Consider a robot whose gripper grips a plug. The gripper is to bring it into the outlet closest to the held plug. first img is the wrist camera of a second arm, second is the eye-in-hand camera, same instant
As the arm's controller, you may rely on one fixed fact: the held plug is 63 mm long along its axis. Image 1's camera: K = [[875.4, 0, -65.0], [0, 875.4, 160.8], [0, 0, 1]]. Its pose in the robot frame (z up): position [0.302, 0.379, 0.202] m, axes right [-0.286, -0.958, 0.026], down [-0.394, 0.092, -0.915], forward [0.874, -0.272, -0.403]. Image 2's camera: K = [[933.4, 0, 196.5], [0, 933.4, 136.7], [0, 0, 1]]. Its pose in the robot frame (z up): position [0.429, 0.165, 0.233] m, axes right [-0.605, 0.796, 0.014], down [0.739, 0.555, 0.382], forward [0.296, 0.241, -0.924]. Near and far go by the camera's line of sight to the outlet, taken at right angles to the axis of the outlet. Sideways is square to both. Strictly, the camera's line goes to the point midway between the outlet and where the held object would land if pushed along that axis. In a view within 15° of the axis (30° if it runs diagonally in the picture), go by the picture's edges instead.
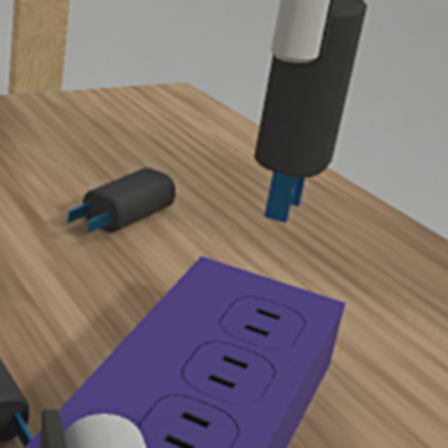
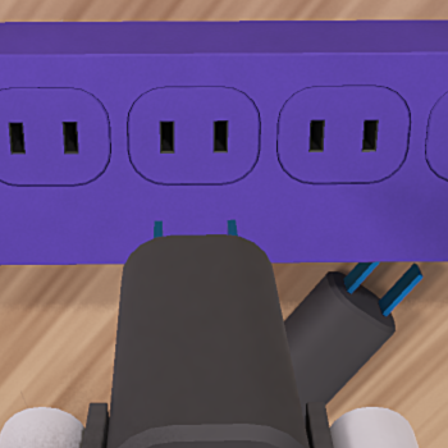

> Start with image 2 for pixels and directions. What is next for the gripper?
Shift the plug 0.006 m further from the camera. Then guide it straight in.
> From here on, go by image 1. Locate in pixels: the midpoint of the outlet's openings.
[228, 371]
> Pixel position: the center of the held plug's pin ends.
[282, 211]
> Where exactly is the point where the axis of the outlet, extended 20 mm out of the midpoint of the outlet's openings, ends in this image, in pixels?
[238, 319]
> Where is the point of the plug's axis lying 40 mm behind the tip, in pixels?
[308, 82]
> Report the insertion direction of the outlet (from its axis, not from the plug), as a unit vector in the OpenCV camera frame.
[-0.03, 0.91, 0.40]
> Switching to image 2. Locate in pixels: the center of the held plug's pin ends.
[194, 235]
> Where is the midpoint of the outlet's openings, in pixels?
[193, 137]
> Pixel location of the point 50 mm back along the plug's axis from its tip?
[205, 424]
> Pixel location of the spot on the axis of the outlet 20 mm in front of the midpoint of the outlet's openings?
[194, 172]
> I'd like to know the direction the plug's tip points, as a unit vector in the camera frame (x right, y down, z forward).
[-0.03, -0.38, 0.92]
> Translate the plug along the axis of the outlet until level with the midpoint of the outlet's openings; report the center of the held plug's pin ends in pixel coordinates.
[191, 113]
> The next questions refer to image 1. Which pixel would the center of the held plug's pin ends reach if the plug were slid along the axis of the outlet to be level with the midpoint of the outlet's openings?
[247, 377]
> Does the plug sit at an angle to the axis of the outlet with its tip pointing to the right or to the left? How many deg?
Right, 0.1°
